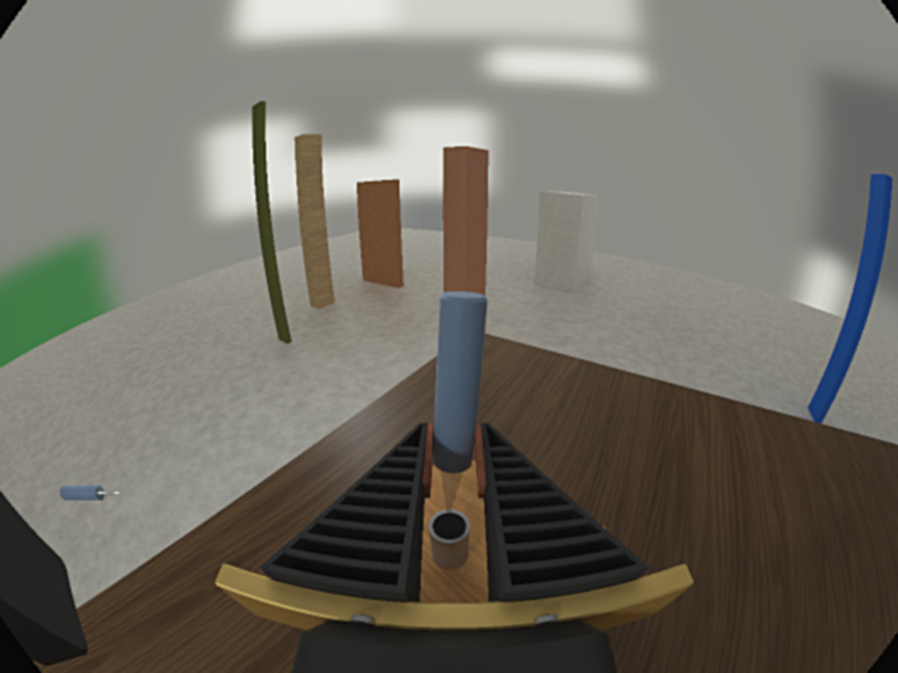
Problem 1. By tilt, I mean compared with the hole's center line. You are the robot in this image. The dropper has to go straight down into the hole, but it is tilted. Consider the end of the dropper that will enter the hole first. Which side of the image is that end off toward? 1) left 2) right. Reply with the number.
1
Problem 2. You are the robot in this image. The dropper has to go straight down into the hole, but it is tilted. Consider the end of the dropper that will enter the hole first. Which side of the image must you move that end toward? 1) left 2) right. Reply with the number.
2
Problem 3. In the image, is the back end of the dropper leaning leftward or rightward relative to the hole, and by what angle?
Rightward, 4°
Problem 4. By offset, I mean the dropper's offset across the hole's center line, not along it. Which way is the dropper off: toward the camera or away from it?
Away from the camera, 4.7 mm.
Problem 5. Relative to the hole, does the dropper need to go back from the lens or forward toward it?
Forward toward the lens, 4.7 mm.
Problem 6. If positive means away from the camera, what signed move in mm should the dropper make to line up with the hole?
-4.7 mm
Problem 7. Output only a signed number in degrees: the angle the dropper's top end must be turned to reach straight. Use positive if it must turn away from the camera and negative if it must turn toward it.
-11
